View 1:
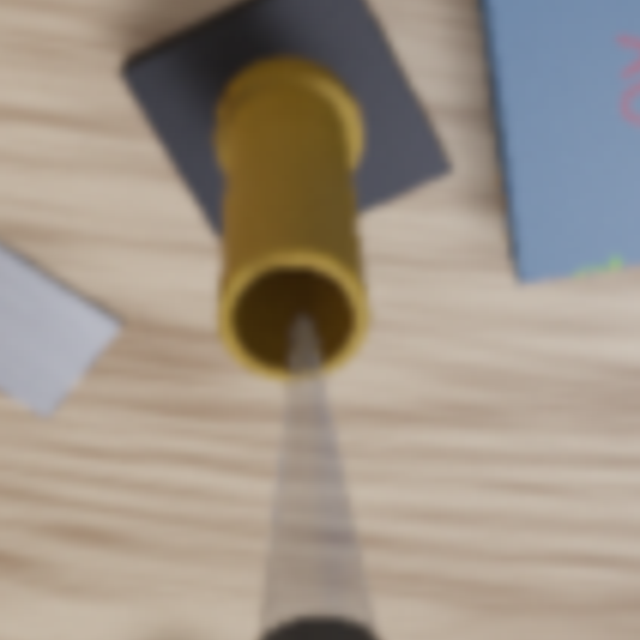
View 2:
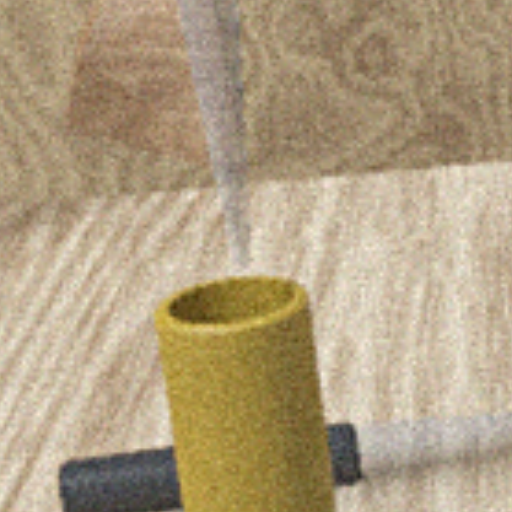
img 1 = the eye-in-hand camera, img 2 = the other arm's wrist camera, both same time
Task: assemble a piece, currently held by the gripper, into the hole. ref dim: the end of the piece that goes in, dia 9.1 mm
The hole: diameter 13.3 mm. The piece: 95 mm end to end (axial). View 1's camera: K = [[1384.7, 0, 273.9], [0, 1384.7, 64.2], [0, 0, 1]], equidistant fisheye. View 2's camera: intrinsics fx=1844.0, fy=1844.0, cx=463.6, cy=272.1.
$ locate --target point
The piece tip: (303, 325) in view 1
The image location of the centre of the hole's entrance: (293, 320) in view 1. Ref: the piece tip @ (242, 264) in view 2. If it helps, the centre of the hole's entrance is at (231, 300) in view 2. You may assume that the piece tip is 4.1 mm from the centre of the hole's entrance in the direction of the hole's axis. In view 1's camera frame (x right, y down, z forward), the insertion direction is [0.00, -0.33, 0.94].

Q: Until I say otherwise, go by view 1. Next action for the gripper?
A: Shift the piece 0.17 cm farther from the camera. Then slide it straight in.
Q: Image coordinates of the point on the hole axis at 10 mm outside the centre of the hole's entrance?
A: (294, 370)
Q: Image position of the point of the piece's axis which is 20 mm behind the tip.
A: (308, 436)
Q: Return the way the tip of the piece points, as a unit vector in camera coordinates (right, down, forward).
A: [0.00, -0.33, 0.94]
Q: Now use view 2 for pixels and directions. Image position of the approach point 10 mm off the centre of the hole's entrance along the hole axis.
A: (218, 209)
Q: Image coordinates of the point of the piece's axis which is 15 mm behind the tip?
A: (224, 123)
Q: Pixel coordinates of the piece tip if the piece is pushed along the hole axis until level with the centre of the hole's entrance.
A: (248, 301)
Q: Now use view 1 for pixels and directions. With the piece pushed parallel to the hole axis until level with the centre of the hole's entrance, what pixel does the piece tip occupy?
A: (302, 305)
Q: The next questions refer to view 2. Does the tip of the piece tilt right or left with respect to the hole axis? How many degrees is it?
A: 0 degrees
